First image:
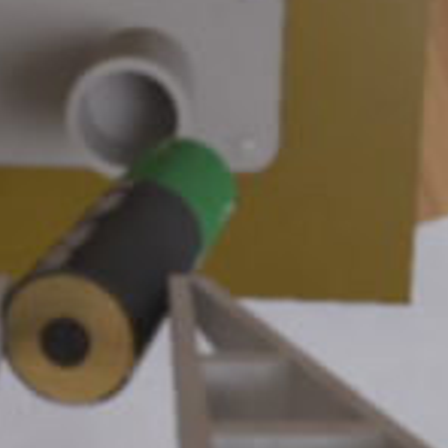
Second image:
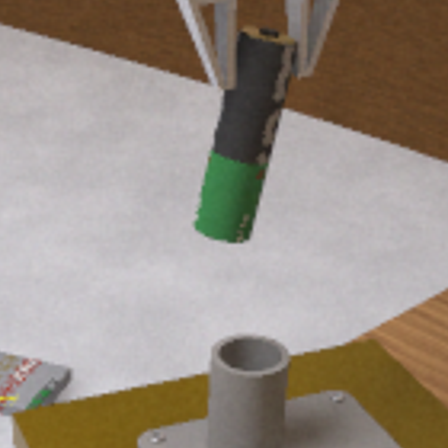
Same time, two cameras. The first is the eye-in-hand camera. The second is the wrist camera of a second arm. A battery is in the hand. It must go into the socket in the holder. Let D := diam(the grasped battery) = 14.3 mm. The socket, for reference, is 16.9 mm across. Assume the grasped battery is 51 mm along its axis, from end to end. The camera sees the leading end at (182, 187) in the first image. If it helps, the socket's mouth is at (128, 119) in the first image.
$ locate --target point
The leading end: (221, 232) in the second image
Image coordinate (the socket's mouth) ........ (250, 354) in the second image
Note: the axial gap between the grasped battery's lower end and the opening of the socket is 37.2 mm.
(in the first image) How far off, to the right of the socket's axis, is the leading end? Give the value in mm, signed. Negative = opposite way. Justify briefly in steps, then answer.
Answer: Leading end at (182, 187), socket at (128, 119)
Gap along the axis ≈ 37.2 mm
Pushed straight in, it lands at (188, 120)
Its miss has a component of 60.3 px to the right
Scale that way ≈ 6.02 px/mm
Offset = 60.3 / 6.02 = 10.0 mm
Final answer: 10.0
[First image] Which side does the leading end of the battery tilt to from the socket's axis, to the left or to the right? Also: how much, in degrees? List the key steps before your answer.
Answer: Leading end at (182, 187)
50 mm back along its center line: (67, 339)
If it were straight, that would be at (167, 349)
The difference has a component of 101.4 px to the left
At about 10.57 px/mm, that's 101.4 / 10.57 = 9.6 mm
Its back end leans asin(9.6 / 50) = 11° that way, so its leading end points to the right
Final answer: 11° right
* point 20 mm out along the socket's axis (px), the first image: (118, 152)
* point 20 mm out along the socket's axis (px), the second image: (254, 287)
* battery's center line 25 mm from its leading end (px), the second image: (244, 135)
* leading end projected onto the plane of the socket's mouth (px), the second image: (215, 361)
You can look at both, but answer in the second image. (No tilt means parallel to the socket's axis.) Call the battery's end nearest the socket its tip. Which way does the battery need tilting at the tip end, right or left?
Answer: Right
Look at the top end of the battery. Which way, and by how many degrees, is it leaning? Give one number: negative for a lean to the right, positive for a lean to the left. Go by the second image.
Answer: -10°
